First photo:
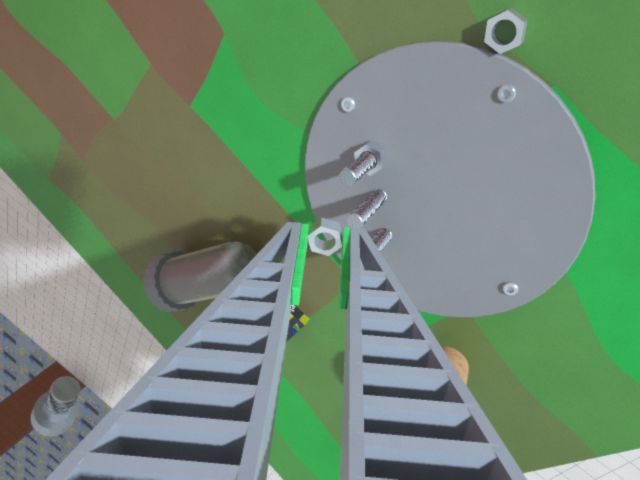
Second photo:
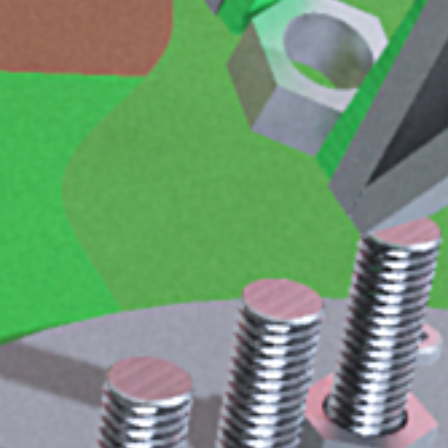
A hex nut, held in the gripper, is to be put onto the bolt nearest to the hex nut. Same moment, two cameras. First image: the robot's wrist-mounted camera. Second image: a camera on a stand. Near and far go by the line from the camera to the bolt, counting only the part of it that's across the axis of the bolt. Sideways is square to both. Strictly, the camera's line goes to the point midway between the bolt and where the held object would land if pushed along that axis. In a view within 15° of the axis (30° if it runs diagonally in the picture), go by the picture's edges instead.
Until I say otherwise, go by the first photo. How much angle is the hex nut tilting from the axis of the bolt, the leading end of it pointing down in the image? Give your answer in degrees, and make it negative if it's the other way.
-22
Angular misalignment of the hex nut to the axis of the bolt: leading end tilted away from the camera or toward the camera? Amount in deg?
Away, 13°
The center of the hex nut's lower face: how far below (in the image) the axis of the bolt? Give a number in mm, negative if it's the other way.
-4.2
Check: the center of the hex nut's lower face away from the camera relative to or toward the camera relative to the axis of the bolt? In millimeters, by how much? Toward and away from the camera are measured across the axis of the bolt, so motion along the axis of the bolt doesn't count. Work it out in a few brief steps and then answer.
The first photo: leading end at (325, 231), bolt at (354, 222)
The second photo: leading end at (299, 98), bolt at (282, 298)
Let g be the gap along the axis, d the offset away from the first photo's camera, and s the offset downward in the first photo
s ≈ -4.2 mm
In the first photo it looks 8.4 mm out along the axis: 0.6 g + 0.8 d + 0.02 s = 8.4
In the second photo it looks 13.5 mm out along the axis: 0.87 g - 0.1 d - 0.49 s = 13.5
Solving: g = 13.2 mm, d = 0.7 mm
Final answer: Away, 0.7 mm
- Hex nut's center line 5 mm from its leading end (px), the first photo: (324, 241)
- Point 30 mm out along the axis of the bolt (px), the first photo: (309, 267)
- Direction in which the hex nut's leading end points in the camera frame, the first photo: [0.06, -0.58, 0.81]
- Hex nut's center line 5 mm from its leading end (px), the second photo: (328, 52)
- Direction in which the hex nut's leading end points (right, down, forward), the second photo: [-0.31, 0.55, 0.78]
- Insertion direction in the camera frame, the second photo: [-0.11, 0.84, 0.53]
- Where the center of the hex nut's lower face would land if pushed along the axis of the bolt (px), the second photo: (269, 267)
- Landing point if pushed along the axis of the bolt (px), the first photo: (344, 213)
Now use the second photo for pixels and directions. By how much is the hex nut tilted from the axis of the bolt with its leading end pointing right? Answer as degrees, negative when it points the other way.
-16
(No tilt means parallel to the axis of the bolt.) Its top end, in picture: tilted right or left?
right
